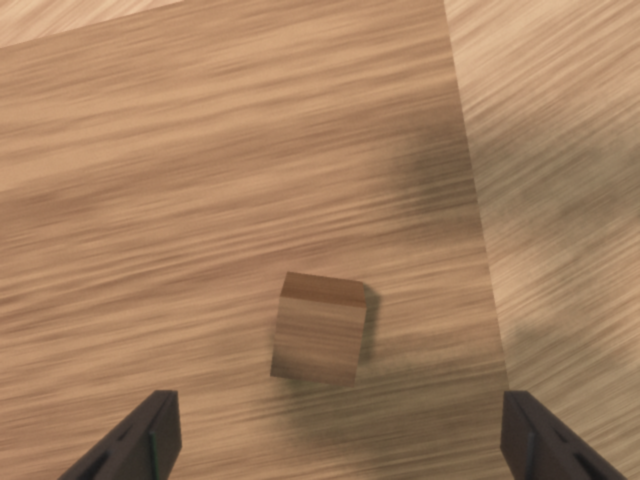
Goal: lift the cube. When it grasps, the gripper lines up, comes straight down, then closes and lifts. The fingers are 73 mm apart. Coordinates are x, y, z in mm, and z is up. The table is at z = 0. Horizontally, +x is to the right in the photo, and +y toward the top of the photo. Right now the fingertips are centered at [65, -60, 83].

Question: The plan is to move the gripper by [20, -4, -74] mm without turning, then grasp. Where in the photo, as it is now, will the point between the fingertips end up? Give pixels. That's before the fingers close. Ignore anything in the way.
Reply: [395, 316]

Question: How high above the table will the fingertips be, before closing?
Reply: 9 mm

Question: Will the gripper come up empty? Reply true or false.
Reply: true

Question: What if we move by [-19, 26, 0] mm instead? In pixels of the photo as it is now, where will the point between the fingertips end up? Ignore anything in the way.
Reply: [251, 309]

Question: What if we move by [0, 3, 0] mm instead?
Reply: [339, 408]
